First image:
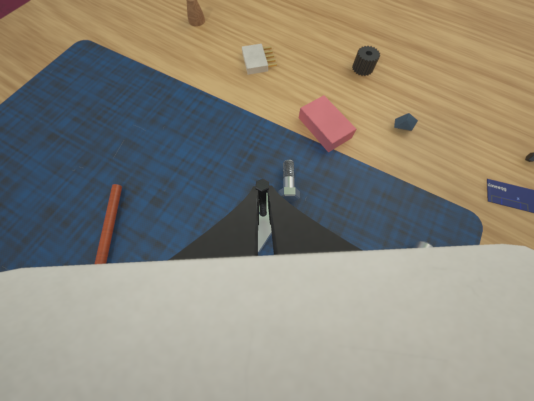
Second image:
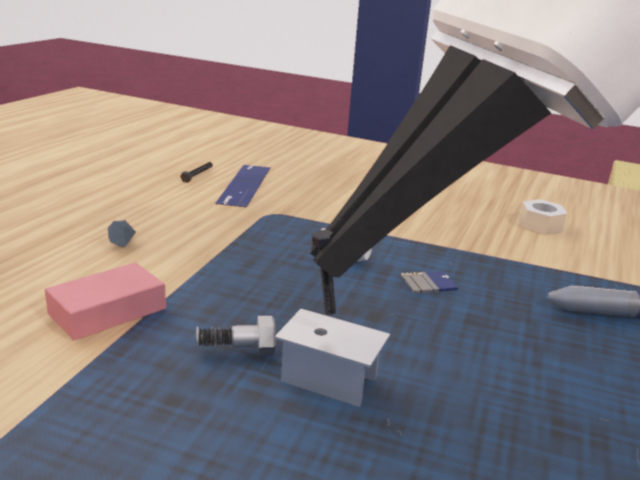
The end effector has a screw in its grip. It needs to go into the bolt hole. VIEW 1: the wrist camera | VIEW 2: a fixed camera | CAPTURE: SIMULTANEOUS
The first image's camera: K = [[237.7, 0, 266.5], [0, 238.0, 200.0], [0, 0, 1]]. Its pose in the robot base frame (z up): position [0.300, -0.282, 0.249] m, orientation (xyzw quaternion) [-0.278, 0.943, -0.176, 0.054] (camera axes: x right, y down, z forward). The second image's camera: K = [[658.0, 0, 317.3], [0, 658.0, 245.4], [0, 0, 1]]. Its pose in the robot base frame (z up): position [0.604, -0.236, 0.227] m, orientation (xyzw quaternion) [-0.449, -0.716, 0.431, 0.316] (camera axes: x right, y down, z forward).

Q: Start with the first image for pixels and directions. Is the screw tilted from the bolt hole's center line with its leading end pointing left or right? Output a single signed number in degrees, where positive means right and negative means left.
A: -0.8
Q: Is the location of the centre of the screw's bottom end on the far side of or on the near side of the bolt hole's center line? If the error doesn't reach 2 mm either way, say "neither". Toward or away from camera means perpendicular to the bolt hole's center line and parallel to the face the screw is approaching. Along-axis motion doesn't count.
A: near side
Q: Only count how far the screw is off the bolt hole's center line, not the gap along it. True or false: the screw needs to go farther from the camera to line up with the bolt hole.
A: True
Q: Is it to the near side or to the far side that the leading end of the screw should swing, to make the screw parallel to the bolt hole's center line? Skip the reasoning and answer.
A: far side
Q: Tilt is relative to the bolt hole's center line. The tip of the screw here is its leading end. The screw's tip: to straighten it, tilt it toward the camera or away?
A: Away, by 8.9°.
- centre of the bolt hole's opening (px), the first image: (263, 212)
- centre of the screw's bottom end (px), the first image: (263, 213)
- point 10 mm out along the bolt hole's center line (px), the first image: (262, 209)
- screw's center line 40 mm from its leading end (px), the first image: (262, 187)
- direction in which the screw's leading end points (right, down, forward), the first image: [0.00, 0.50, 0.87]
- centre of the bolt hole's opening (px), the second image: (320, 331)
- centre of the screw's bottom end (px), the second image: (330, 312)
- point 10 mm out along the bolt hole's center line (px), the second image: (322, 314)
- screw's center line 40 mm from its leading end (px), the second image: (323, 241)
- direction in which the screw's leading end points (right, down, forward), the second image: [0.09, 0.89, 0.45]
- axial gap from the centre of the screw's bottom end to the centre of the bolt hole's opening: 10.9 mm
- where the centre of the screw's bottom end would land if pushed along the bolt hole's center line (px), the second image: (328, 331)
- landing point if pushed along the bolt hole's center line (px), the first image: (263, 217)
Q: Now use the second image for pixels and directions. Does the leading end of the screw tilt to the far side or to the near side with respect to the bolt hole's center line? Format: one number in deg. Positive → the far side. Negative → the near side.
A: 1.7
